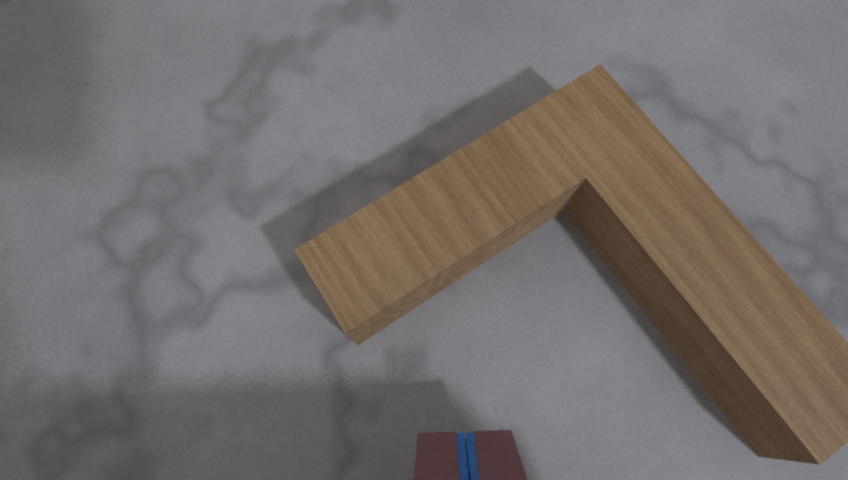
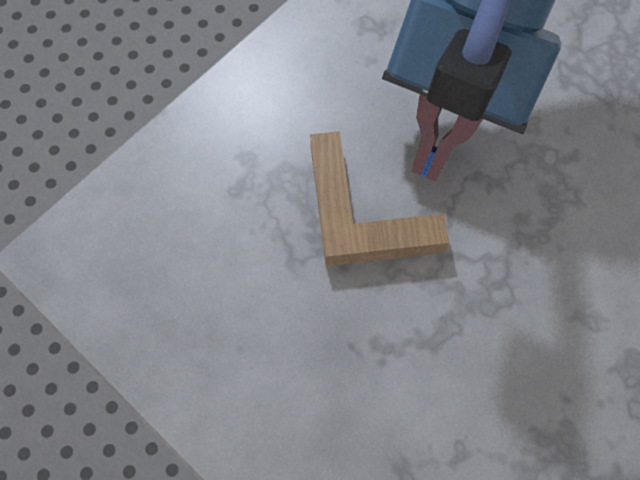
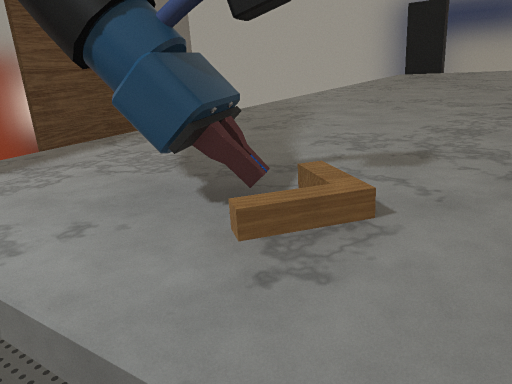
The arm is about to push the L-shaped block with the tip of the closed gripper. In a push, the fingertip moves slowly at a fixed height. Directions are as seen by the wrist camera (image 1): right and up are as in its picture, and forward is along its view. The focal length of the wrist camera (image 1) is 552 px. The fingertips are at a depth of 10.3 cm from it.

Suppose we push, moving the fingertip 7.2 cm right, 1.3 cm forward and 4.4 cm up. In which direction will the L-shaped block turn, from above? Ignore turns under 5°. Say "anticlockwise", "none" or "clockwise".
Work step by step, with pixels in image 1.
The push goes from [464, 461] to [801, 230].
In image 1, it goes mostly right.
The center of mass is at [581, 244]. Projected to the push's height, it's at [585, 238].
The push's line passes below the center of mass.
Pushing right, below the center of mass, turns it counterclockwise.
Answer: anticlockwise

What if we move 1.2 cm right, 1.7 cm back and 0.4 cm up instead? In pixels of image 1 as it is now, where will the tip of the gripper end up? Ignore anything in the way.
[548, 479]

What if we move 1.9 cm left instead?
[363, 461]
